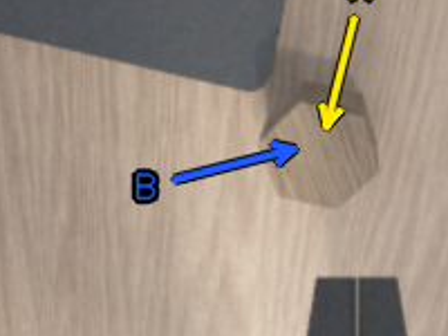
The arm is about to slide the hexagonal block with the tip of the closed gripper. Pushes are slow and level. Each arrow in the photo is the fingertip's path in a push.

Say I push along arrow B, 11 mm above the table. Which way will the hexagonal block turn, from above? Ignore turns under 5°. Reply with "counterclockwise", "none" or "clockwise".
none
